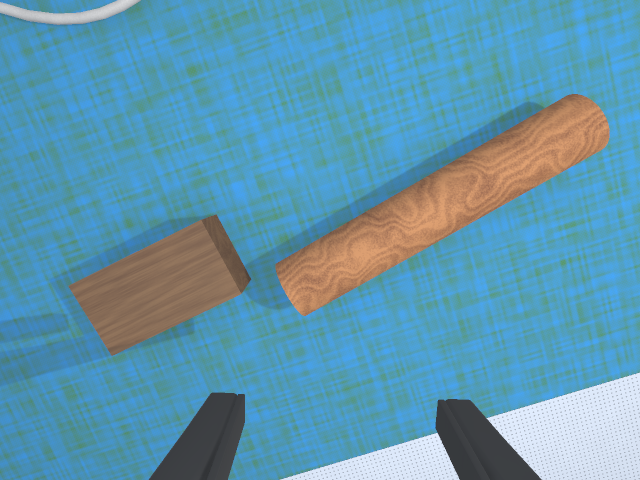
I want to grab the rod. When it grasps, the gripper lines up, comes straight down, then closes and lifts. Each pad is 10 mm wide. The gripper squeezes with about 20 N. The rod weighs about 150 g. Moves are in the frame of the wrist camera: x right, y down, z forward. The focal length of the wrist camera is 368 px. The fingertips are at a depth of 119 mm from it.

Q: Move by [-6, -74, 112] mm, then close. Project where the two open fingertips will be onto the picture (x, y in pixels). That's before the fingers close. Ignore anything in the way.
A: [272, 209] and [370, 212]

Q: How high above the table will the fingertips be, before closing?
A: 24 mm

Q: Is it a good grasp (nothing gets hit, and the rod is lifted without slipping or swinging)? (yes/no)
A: no

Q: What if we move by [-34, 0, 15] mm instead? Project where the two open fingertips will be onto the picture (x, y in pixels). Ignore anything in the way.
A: [160, 389] and [331, 394]

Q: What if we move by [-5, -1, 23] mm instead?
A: [244, 377] and [404, 382]

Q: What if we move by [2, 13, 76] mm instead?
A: [277, 367] and [394, 370]

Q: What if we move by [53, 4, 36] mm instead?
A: [389, 377] and [535, 381]

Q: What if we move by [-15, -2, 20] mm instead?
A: [216, 377] and [379, 382]

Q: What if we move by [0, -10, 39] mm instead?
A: [263, 342] and [407, 346]

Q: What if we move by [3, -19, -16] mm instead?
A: [243, 366] and [464, 372]
